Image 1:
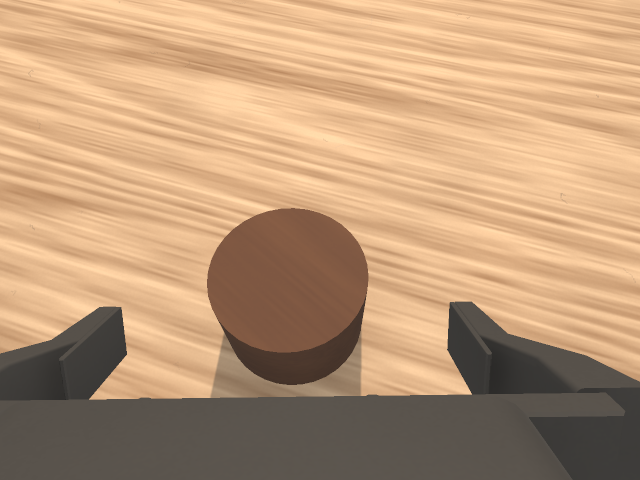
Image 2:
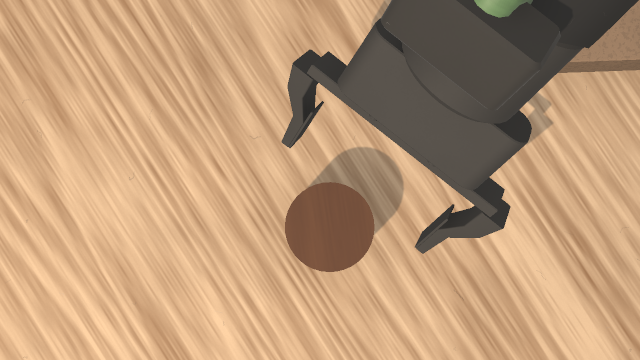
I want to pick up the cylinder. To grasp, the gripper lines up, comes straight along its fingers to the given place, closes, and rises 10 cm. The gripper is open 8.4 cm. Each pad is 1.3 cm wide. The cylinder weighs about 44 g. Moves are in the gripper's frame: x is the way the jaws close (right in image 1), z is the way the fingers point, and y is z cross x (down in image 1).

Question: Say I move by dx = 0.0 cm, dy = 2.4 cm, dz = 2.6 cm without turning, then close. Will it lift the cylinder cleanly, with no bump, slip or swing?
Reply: No.

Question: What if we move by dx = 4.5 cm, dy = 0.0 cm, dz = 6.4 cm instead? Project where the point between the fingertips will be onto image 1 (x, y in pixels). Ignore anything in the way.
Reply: (413, 258)

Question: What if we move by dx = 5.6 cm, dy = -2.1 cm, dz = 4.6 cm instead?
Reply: (457, 212)
